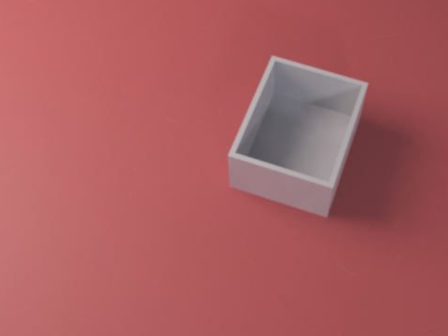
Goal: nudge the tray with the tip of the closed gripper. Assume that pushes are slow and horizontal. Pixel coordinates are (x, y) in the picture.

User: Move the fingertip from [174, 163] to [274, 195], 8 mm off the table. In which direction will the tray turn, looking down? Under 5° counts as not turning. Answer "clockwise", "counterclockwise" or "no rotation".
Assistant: counterclockwise
